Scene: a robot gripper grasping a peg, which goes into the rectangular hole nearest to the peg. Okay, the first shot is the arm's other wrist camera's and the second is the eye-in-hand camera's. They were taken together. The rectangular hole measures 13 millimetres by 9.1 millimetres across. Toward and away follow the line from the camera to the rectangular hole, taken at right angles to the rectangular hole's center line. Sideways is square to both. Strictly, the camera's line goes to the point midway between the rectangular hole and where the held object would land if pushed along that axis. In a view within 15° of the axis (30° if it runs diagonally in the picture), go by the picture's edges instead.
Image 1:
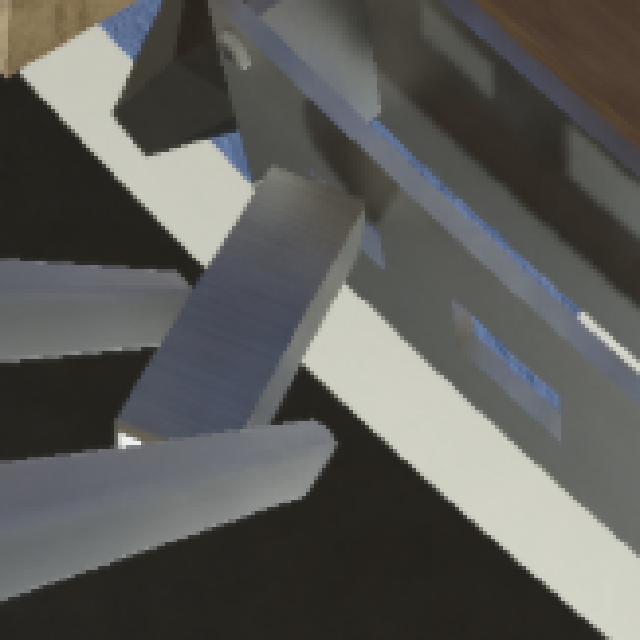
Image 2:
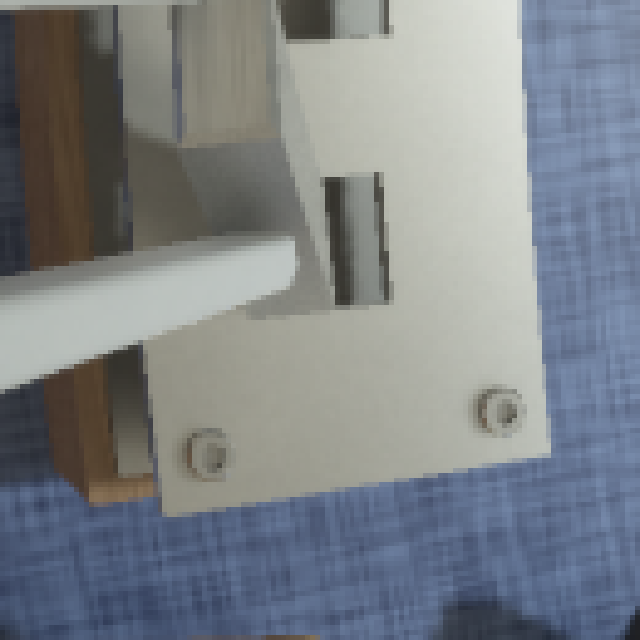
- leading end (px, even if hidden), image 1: (317, 206)
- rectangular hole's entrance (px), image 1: (348, 220)
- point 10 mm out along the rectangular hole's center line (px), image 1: (288, 270)
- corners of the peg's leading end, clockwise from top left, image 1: (280, 168), (363, 200), (355, 244), (274, 213)
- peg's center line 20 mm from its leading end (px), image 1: (254, 315)
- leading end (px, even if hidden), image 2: (287, 255)
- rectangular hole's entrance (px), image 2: (345, 242)
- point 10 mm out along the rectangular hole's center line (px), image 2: (376, 253)
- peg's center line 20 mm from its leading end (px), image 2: (261, 179)
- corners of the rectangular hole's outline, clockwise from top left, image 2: (298, 180), (381, 172), (392, 303), (309, 313)
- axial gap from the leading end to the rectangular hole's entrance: 3.8 mm
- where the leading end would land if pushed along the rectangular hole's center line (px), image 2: (276, 251)
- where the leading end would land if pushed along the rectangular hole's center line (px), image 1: (341, 187)

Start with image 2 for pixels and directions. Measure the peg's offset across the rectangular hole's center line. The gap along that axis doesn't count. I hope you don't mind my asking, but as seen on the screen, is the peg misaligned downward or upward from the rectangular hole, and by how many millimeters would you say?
Downward, 3.1 mm

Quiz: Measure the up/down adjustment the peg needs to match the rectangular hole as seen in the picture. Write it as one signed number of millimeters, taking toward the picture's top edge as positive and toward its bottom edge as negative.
+3.1 mm

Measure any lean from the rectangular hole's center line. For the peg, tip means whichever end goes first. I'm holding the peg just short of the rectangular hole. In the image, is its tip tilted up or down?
Down

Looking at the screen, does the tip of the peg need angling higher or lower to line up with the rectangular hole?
Higher

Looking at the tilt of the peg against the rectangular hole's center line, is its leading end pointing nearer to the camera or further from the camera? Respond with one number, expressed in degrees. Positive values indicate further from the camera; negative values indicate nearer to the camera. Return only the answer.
31

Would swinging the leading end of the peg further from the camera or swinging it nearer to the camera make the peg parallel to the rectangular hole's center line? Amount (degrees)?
31° nearer

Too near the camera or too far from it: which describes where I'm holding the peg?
Too near the camera.

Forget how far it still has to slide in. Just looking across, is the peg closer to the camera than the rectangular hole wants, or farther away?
closer

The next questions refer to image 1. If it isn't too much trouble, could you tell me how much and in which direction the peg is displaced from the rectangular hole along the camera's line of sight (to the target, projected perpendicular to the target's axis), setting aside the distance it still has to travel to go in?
6.5 mm toward the camera

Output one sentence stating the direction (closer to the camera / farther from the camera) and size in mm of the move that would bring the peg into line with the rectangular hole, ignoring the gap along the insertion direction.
Move it 6.5 mm farther from the camera.
